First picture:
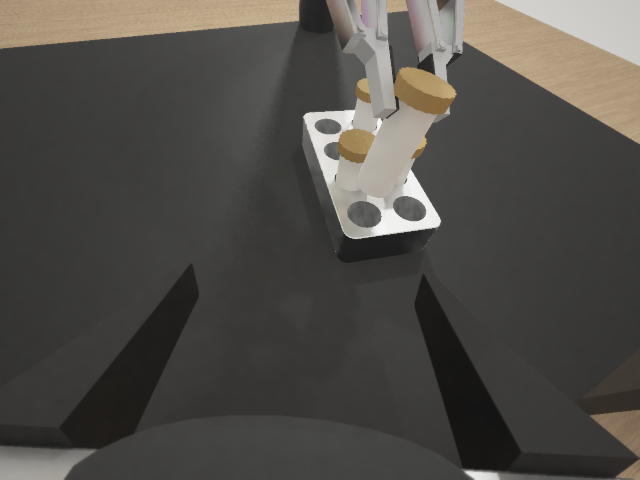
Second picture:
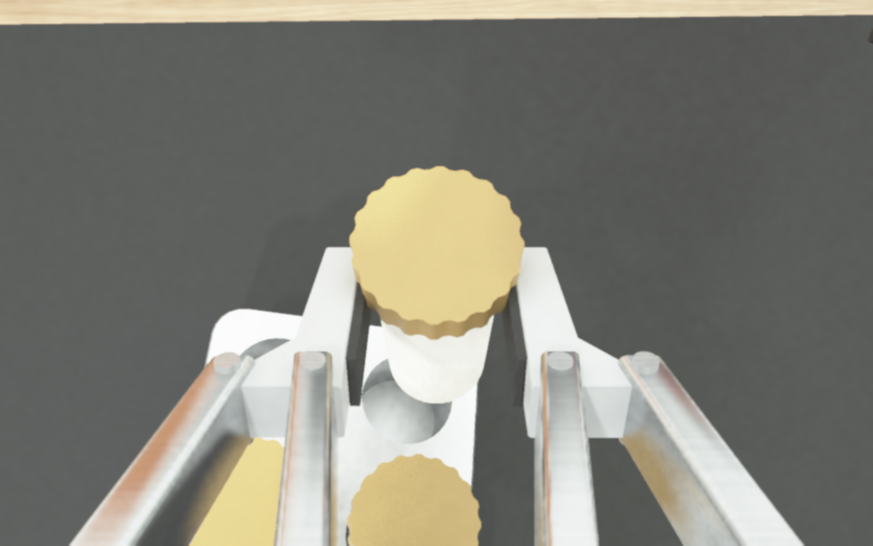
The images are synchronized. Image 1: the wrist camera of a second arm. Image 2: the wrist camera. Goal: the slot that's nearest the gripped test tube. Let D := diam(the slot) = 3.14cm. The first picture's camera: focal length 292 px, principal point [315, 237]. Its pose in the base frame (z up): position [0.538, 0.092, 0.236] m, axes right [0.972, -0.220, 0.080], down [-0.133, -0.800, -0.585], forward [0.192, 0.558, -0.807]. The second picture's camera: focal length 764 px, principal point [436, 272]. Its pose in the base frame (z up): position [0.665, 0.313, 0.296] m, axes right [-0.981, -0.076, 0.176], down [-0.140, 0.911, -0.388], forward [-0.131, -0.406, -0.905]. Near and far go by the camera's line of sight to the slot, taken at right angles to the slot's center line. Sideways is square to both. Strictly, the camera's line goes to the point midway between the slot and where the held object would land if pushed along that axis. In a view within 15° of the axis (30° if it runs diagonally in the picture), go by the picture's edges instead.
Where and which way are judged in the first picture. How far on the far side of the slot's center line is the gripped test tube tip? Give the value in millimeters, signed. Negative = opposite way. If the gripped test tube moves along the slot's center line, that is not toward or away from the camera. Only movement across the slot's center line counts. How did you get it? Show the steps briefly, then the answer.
The first picture: lower end at [372, 185], slot at [364, 213]
The second picture: lower end at [436, 357], slot at [407, 398]
Let g be the gap along the axis, d the offset away from the first picture's camera, and s the offset to the right in the first picture
s ≈ -0.8 mm
In the first picture it looks 22.7 mm out along the axis: 0.68 g + 0.73 d = 22.7
In the second picture it looks 14.8 mm out along the axis: 0.28 g - 0.95 d + 0.12 s = 14.8
Solving: g = 38.1 mm, d = -4.4 mm
Final answer: -4.4
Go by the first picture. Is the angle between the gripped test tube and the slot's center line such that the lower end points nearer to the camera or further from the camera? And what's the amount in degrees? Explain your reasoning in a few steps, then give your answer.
If it were straight, the gripped test tube would be seen about 48° from end-on
It's seen about 55° from end-on
Its top leans 55 - 48 = 7° further from the camera, so its lower end points nearer to the camera
Final answer: Nearer, 7 degrees
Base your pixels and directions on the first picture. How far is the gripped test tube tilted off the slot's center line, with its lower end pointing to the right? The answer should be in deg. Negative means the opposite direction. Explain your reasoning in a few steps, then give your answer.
Lower end at [372, 185]
50 mm back along its center line: [402, 129]
If it were straight, that would be at [391, 129]
The difference has a component of 11.0 px to the right
At about 1.56 px/mm, that's 11.0 / 1.56 = 7.1 mm
Its top leans asin(7.1 / 50) = 8° that way, so its lower end points to the left
Final answer: -8
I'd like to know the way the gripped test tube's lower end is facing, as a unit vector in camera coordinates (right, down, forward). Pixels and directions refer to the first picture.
[-0.25, 0.61, 0.75]
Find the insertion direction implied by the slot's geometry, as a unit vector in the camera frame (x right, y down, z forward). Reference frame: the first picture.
[-0.08, 0.58, 0.81]
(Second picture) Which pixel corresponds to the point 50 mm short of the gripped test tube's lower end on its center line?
[436, 296]
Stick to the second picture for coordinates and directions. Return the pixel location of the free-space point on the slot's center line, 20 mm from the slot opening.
[416, 383]
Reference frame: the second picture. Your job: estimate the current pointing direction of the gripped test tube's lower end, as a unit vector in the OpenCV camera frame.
[0.00, 0.39, 0.92]
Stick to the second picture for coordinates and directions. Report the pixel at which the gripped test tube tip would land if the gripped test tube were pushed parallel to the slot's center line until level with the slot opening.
[417, 389]
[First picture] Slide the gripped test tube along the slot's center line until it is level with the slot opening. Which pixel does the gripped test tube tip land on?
[362, 217]
